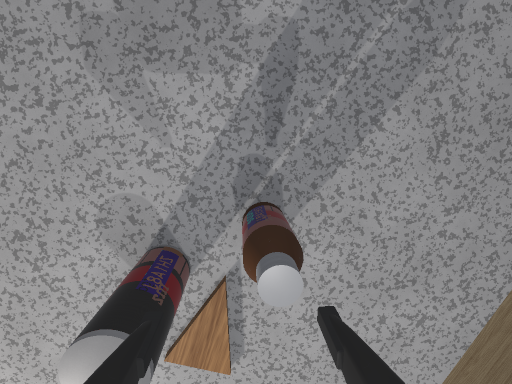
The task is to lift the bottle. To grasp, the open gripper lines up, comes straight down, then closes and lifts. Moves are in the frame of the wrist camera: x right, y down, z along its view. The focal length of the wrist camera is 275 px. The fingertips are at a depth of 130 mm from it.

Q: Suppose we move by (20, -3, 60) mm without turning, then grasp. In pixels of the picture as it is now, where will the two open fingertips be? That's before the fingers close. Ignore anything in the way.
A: (223, 274) and (327, 272)

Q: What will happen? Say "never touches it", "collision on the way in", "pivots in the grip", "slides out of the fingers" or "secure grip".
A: secure grip

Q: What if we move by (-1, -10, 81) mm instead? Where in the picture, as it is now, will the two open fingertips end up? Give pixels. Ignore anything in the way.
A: (198, 256) and (292, 254)

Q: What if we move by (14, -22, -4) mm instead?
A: (193, 275) and (349, 271)
